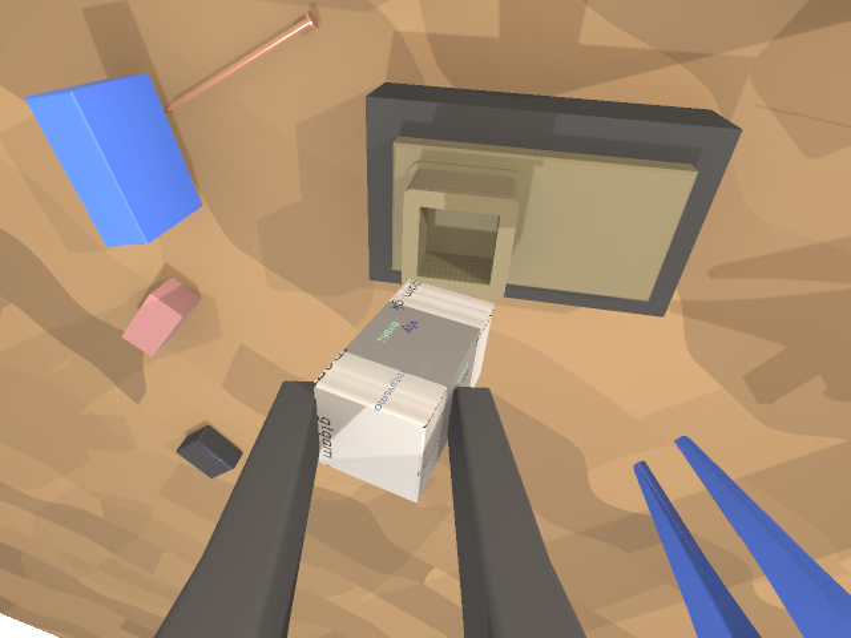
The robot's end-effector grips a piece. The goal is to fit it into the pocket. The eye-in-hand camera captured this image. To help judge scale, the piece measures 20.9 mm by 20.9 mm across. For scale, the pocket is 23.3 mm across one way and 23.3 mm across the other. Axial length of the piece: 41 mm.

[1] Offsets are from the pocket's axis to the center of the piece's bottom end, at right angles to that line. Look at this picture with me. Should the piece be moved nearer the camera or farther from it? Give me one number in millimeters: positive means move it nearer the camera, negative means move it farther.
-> +3.1 mm
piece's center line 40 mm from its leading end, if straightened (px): [419, 459]
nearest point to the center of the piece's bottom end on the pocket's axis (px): [440, 314]
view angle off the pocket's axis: 26.8°
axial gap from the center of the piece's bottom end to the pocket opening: 36.3 mm

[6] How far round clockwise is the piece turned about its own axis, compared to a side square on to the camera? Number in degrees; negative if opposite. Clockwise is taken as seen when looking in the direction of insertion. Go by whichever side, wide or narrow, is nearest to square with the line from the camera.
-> -21.2
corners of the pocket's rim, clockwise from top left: [419, 206], [500, 215], [489, 285], [416, 276]

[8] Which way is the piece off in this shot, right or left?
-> It's off to the right.

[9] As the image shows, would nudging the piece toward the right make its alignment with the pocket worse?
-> Yes
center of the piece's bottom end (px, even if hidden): [446, 326]
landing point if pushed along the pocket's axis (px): [460, 257]
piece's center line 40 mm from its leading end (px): [368, 443]

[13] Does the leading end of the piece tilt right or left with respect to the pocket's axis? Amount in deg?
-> right, 13.7°
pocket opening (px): [456, 247]
